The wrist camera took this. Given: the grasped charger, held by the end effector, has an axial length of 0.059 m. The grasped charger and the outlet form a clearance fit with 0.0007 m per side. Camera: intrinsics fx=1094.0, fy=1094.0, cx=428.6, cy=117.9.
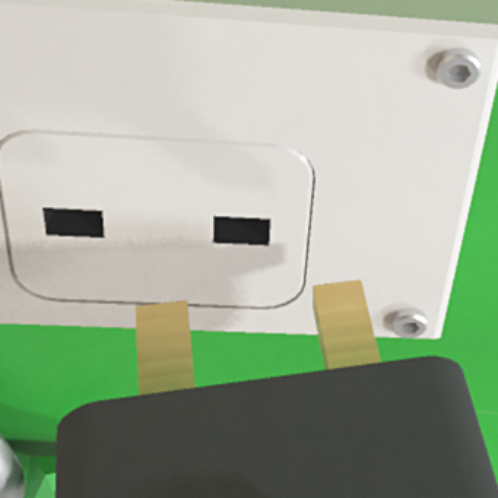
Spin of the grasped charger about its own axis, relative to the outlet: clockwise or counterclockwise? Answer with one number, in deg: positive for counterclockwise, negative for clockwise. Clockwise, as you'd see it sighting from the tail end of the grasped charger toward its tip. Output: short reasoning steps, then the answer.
Across its tip, its midline runs from (136, 313) to (359, 286)
Matched to the outlet, that would run from (136, 310) to (359, 290)
So it's rolled about 3° counterclockwise
So: 3
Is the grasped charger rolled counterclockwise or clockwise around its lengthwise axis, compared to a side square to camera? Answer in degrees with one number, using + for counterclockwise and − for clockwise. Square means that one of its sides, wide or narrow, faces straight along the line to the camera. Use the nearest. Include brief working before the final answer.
Across its tip, its midline runs from (136, 313) to (359, 286)
Square to the camera, that would run from (137, 318) to (360, 282)
So it's rolled about 4° clockwise
So: -4
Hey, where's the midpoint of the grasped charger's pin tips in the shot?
(250, 300)
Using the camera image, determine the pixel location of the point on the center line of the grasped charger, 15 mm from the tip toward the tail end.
(264, 398)
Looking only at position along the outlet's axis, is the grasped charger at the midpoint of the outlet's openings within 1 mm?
No
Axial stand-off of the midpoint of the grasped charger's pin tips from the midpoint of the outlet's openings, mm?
11.8 mm
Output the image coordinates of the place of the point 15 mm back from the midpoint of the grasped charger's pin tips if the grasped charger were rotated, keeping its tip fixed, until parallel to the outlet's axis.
(243, 399)
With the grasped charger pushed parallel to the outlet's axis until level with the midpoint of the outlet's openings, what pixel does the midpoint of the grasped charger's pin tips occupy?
(256, 232)
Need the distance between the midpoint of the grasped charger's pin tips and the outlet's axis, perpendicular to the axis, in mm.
12.9
